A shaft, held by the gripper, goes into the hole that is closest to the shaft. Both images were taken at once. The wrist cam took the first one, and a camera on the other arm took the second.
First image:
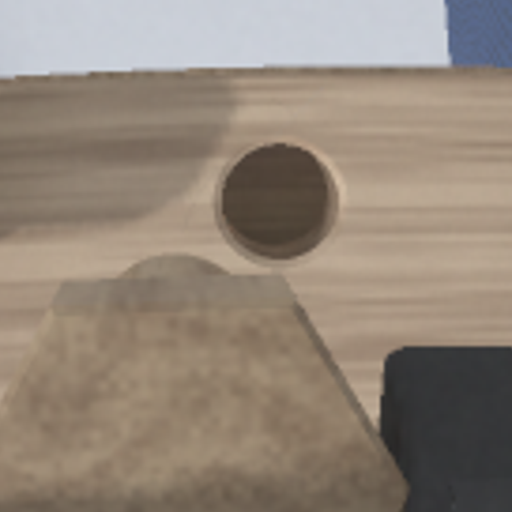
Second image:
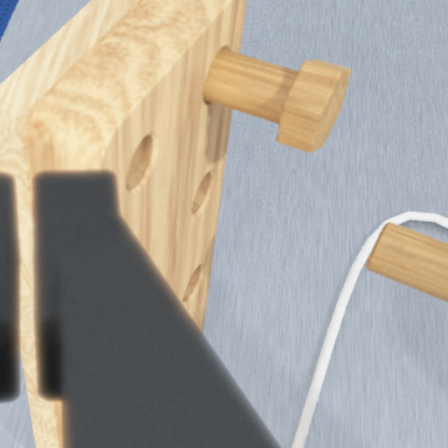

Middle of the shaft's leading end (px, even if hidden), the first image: (175, 334)
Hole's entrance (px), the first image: (280, 202)
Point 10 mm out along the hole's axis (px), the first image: (284, 208)
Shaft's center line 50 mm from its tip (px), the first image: (179, 490)
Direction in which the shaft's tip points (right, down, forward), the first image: [-0.04, -0.32, 0.95]
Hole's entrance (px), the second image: (203, 194)
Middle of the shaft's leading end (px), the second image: (375, 244)
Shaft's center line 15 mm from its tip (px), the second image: (427, 265)
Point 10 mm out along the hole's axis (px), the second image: (231, 204)
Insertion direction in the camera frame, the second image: [-0.83, -0.39, 0.39]
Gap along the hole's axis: 57 mm
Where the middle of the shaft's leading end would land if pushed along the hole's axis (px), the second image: (196, 178)
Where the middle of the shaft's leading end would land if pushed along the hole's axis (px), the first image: (183, 259)

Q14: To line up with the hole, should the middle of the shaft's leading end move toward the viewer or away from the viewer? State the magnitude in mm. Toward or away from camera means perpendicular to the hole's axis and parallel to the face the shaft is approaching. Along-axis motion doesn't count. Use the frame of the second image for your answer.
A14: Away, 14 mm

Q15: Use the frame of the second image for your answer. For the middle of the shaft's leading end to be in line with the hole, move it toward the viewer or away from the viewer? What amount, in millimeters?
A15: Away, 14 mm

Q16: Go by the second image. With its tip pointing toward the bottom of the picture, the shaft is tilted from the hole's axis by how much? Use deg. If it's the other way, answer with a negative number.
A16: -1

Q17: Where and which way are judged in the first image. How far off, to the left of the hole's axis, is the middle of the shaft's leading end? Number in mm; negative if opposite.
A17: 13

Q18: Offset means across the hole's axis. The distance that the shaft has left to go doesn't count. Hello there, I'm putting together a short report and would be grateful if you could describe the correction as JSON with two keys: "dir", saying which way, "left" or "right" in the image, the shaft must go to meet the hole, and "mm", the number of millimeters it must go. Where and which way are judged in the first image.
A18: {"dir": "right", "mm": 13}
